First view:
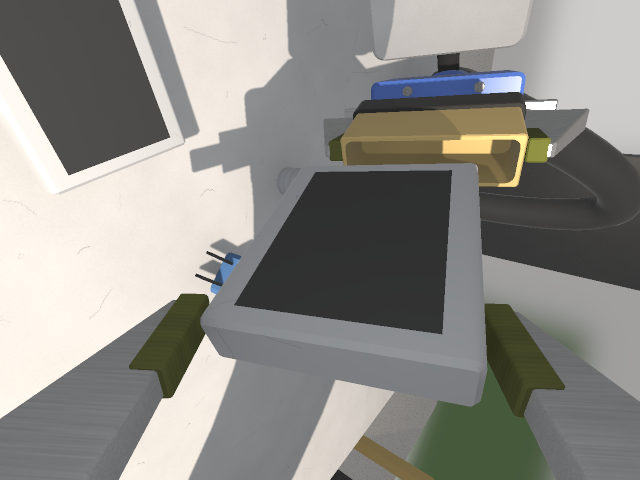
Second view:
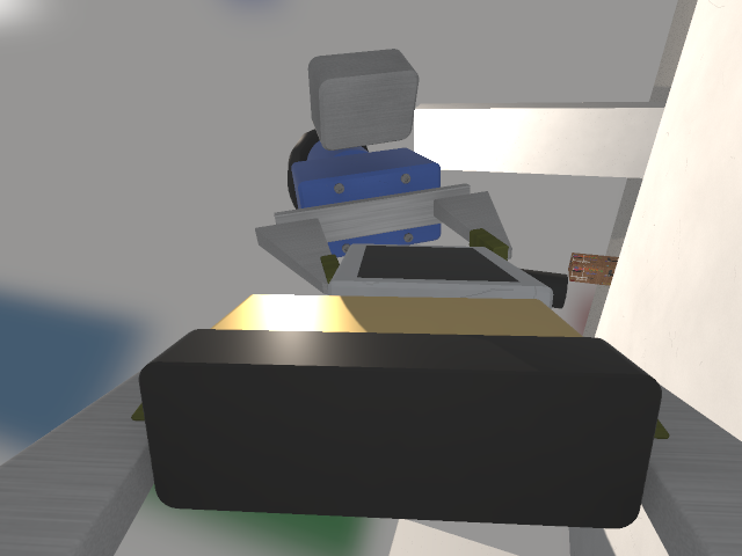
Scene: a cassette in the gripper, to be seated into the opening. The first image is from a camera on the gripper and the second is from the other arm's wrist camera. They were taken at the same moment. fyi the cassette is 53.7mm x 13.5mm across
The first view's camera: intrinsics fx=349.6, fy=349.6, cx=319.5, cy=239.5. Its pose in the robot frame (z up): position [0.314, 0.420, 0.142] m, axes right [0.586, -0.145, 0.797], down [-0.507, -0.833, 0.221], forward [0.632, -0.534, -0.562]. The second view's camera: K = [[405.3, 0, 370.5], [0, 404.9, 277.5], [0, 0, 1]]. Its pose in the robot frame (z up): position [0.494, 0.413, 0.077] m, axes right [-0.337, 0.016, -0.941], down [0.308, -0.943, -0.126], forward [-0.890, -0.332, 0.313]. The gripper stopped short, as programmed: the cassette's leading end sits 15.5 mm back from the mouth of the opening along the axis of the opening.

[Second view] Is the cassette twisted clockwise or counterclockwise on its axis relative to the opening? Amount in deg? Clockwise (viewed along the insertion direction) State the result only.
counterclockwise, 1.1°
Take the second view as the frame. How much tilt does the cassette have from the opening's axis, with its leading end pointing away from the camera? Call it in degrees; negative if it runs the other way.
-0.8
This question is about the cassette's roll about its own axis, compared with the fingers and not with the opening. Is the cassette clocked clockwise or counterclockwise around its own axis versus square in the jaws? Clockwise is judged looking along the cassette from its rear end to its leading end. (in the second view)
counterclockwise
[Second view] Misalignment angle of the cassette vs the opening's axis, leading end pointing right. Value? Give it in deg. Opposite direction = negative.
1.5
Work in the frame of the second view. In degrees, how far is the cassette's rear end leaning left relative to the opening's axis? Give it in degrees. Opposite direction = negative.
1.5
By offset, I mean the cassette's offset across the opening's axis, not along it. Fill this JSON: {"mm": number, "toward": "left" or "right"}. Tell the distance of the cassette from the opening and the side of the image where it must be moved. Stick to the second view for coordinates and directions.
{"mm": 11, "toward": "left"}
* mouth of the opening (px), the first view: (425, 161)
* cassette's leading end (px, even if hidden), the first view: (383, 182)
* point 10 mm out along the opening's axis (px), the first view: (421, 176)
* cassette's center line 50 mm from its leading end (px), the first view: (344, 303)
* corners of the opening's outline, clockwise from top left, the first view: (344, 141), (522, 139), (513, 183), (348, 179)
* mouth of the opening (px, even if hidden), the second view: (392, 338)
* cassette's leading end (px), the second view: (439, 312)
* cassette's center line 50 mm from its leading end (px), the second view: (420, 269)
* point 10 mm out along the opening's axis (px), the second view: (392, 321)
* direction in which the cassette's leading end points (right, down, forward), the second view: [-0.03, 0.23, -0.97]
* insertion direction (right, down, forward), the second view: [-0.06, 0.24, -0.97]
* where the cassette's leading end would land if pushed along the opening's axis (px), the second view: (447, 337)
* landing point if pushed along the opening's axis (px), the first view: (392, 159)
